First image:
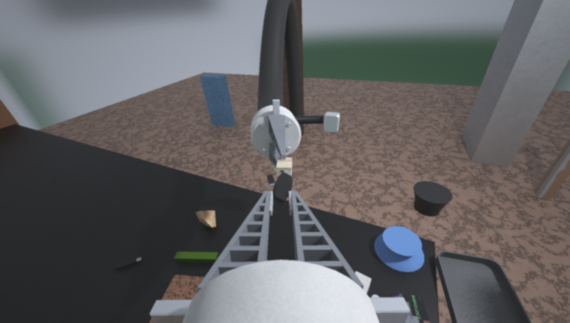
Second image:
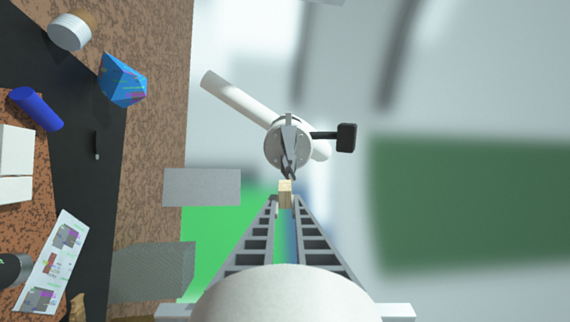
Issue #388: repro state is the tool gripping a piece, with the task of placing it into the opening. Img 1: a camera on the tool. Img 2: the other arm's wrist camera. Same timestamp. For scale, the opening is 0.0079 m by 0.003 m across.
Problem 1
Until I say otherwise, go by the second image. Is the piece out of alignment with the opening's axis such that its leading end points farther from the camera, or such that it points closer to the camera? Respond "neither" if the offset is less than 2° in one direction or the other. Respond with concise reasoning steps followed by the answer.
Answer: Leading end at (291, 179)
30 mm back along its center line: (290, 172)
If it were straight, that would be at (290, 169)
The difference has a component of 2.8 px farther from the camera
At about 1.02 px/mm, that's 2.8 / 1.02 = 2.7 mm
Its back end leans asin(2.7 / 30) = 5° that way, so its leading end points closer to the camera
=> closer
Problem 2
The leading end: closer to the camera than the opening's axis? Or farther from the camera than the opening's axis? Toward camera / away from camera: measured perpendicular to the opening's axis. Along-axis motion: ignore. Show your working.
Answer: The second image: leading end at (291, 179), opening at (285, 187)
The first image: leading end at (287, 171), opening at (283, 171)
Let g be the gap along the axis, d the offset away from the second image's camera, and s the offset to the right in the second image
s ≈ 5.2 mm
In the second image it looks 6.7 mm out along the axis: 0.34 g - 0.94 d + 0.04 s = 6.7
In the first image it looks -0.9 mm out along the axis: 0.44 g + 0.06 d - 0.89 s = -0.9
Solving: g = 9.0 mm, d = -3.7 mm
=> closer
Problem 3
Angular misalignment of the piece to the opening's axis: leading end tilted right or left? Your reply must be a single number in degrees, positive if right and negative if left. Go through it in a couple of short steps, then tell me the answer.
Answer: Leading end at (291, 179)
30 mm back along its center line: (290, 172)
If it were straight, that would be at (290, 169)
The difference has a component of 0.2 px right
At about 1.06 px/mm, that's 0.2 / 1.06 = 0.2 mm
Its back end leans asin(0.2 / 30) = 0° that way
=> 0
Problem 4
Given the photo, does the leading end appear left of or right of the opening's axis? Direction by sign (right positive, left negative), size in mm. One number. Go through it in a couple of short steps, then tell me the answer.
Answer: Leading end at (291, 179), opening at (285, 187)
Gap along the axis ≈ 8.8 mm
Pushed straight in, it lands at (291, 183)
Its miss has a component of 6.6 px right
Scale that way ≈ 1.28 px/mm
Offset = 6.6 / 1.28 = 5.2 mm
=> 5.2
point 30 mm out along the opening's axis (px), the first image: (281, 188)
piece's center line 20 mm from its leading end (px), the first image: (284, 181)
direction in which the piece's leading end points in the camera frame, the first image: [0.14, -0.39, 0.91]
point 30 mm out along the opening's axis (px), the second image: (285, 176)
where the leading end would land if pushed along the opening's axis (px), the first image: (288, 166)
